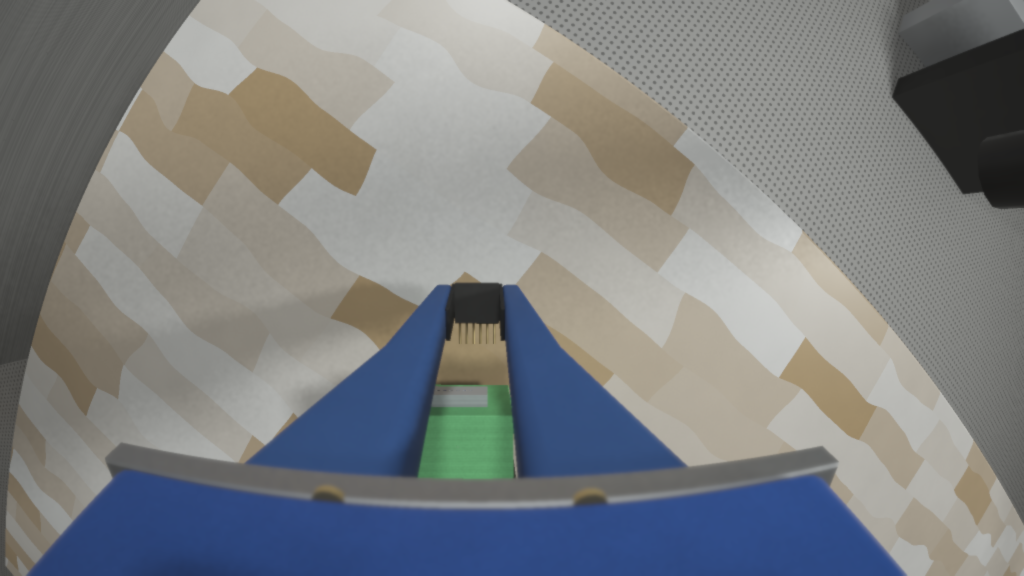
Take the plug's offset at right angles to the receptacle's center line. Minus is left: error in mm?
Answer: 8.8 mm
